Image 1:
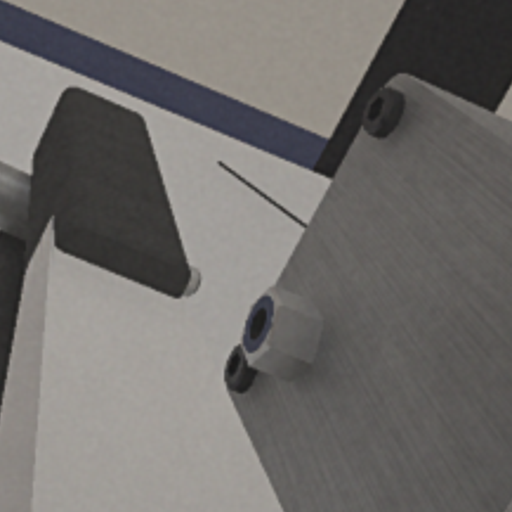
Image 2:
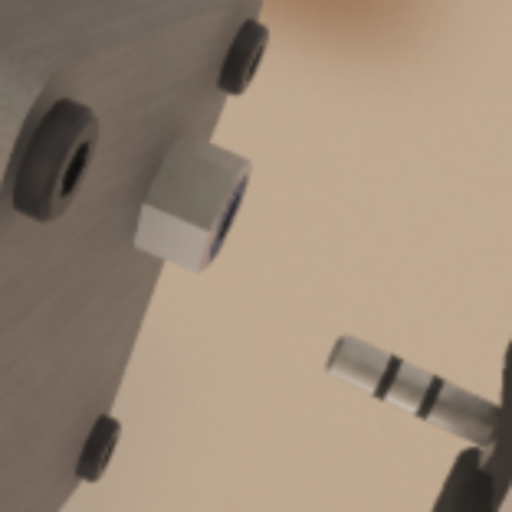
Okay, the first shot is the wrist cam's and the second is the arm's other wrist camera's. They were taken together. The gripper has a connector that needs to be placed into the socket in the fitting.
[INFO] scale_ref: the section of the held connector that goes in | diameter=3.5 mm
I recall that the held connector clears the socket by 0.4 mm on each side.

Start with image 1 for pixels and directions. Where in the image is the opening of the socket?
(258, 323)
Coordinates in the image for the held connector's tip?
(196, 284)
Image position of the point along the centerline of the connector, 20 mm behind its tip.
(38, 212)
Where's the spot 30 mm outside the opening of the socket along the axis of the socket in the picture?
(36, 233)
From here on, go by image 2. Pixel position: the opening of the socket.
(228, 218)
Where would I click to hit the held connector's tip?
(331, 350)
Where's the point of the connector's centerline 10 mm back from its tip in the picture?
(450, 407)
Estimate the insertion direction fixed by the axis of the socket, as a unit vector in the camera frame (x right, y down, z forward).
[-0.91, -0.40, -0.10]
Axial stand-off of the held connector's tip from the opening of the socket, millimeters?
11.9 mm
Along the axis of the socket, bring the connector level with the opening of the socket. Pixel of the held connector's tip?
(189, 289)
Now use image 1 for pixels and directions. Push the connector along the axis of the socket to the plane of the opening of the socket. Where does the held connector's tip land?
(288, 322)
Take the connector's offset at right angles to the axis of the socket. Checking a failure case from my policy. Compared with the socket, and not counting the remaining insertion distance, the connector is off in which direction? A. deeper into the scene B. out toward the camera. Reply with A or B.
B
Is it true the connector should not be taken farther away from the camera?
No
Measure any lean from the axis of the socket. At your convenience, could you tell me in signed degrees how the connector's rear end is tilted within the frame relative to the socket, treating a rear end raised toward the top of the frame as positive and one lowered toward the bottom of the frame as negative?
+2.1°
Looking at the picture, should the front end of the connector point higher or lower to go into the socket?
higher
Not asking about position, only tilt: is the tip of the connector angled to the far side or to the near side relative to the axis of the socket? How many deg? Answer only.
far side, 1.5°
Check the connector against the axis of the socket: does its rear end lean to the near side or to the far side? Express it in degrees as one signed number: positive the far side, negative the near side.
-1.5
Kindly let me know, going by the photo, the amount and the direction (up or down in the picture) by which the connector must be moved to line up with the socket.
Down, 1.5 mm
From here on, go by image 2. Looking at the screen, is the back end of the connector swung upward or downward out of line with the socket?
downward
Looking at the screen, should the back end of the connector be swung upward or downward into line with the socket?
upward
